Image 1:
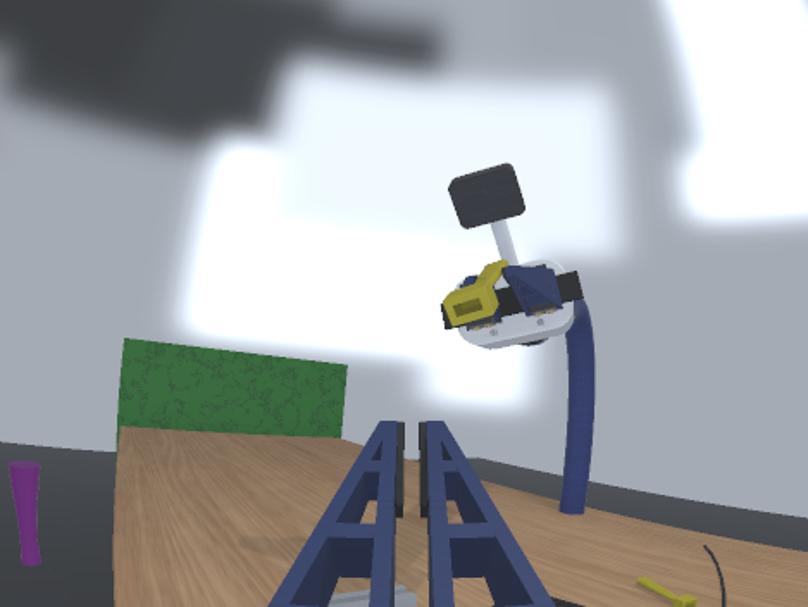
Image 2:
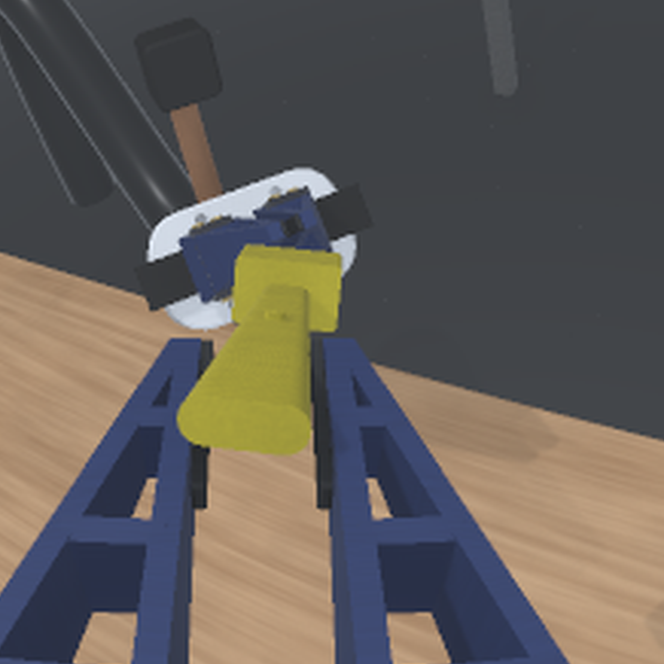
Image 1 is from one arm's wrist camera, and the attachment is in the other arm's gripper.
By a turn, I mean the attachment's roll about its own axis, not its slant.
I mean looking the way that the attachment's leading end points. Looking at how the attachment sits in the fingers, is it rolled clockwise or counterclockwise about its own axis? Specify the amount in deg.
clockwise, 5°
